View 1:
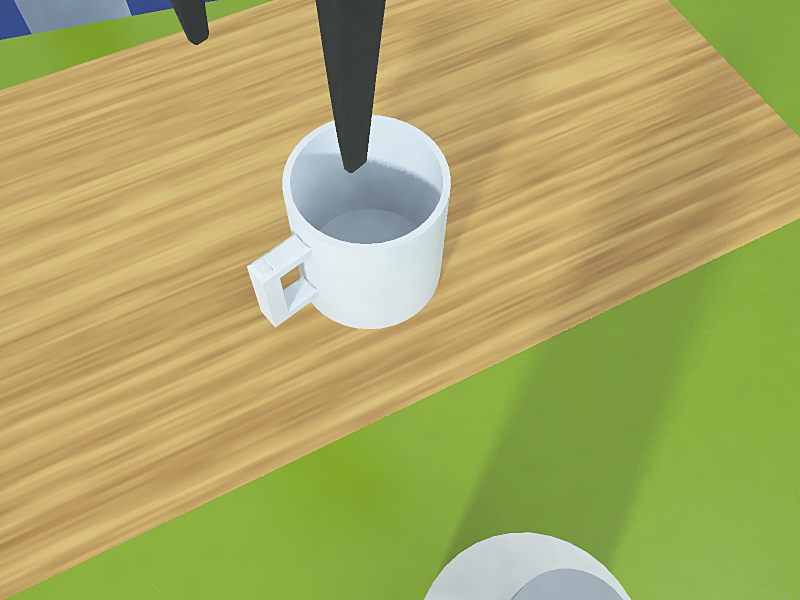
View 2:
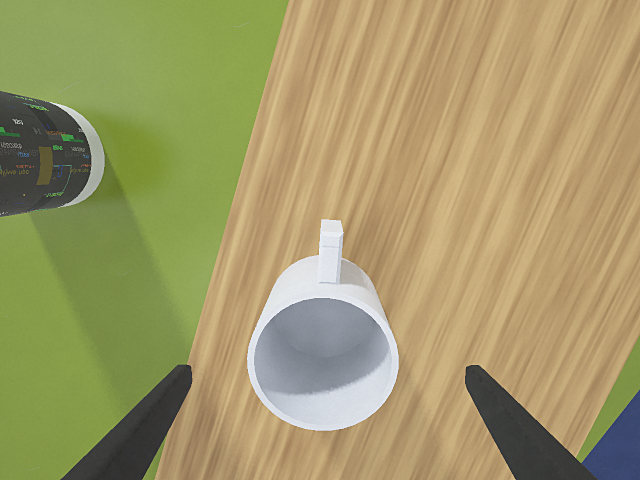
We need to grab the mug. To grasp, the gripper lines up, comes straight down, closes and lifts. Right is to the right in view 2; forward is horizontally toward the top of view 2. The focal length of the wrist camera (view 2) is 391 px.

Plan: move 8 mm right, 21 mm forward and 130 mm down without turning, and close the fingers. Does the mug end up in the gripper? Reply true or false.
true
